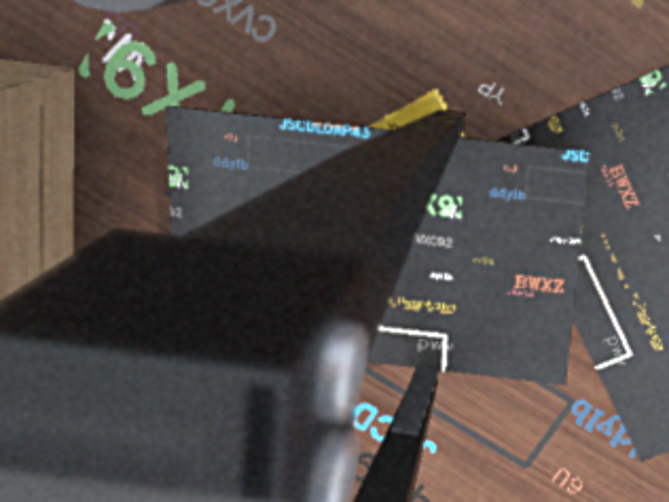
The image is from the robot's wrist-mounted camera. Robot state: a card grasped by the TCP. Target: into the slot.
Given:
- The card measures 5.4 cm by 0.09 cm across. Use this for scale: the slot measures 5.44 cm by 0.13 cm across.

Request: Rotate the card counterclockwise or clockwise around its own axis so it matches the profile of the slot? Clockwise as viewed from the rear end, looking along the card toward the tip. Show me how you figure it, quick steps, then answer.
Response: Across its tip, its midline runs from (166, 112) to (177, 333)
Matched to the slot, that would run from (172, 109) to (171, 339)
So it's rolled about 5° counterclockwise
Answer: Clockwise
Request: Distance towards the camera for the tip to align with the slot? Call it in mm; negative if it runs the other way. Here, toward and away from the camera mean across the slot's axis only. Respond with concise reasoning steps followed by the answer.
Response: Tip at (171, 227), slot at (41, 234)
Gap along the axis ≈ 23.6 mm
Pushed straight in, it lands at (60, 213)
Its miss has a component of 13.2 px farther from the camera
Scale that way ≈ 2.9 px/mm
Offset = 13.2 / 2.9 = 4.6 mm
Answer: 4.6
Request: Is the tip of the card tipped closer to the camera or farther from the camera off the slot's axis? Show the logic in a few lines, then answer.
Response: If it were straight, the card would be seen about 65° from end-on
It's seen about 64° from end-on
Its rear end leans 65 - 64 = 1° closer to the camera, so its tip points farther from the camera
Answer: Farther
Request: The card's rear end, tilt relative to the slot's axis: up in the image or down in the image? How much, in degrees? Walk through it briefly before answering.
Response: Tip at (171, 227)
50 mm back along its center line: (406, 253)
If it were straight, that would be at (407, 256)
The difference has a component of 2.4 px up in the image
At about 4.91 px/mm, that's 2.4 / 4.91 = 0.5 mm
Its rear end leans asin(0.5 / 50) = 1° that way, so its tip points down in the image
Answer: Up, 1°
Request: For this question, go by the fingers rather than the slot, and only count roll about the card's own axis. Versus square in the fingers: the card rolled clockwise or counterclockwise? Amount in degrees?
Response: Counterclockwise, 5°
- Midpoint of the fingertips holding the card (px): (440, 249)
